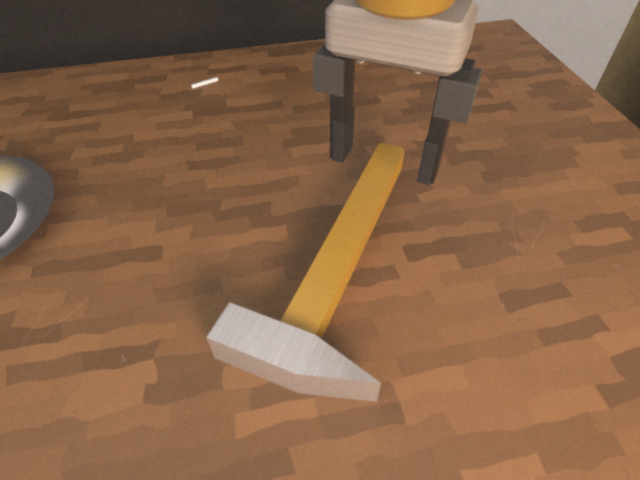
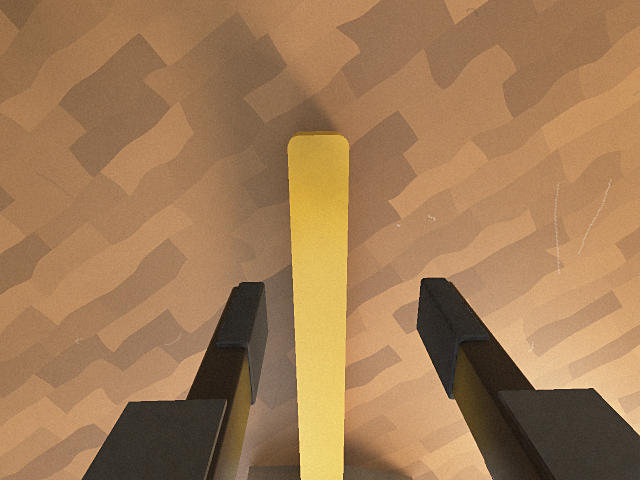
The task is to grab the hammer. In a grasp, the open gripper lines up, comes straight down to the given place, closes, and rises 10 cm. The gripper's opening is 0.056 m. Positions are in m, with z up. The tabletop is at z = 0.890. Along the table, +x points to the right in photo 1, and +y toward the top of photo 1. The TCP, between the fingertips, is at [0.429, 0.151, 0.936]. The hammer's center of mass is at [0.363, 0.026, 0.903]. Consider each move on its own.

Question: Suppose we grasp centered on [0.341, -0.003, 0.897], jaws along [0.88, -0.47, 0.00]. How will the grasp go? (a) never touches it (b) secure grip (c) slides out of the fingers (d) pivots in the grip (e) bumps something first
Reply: e

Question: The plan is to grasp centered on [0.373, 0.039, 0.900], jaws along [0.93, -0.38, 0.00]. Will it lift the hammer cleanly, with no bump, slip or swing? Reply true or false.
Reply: true

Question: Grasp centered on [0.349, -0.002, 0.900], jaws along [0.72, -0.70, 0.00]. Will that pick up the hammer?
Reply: No.

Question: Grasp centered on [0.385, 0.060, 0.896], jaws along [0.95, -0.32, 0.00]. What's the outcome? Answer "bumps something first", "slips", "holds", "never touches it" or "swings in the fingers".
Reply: holds

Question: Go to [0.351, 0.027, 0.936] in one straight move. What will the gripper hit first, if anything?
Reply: Nothing

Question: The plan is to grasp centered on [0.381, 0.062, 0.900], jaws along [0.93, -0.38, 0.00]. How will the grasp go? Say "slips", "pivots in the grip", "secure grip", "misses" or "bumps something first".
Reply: secure grip

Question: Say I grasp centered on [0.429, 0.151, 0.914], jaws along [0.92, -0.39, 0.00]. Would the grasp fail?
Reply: Yes.

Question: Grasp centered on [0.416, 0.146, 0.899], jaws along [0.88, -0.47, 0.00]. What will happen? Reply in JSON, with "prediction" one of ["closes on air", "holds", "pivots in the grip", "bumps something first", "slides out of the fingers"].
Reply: {"prediction": "pivots in the grip"}

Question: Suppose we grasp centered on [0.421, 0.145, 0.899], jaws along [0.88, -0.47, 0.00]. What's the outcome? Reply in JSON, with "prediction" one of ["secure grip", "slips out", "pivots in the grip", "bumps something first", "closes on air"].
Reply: {"prediction": "pivots in the grip"}

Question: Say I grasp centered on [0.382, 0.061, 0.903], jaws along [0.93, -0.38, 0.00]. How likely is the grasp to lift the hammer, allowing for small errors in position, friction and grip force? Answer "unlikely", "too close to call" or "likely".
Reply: likely

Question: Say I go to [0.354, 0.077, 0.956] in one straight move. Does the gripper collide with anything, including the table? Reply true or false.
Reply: false
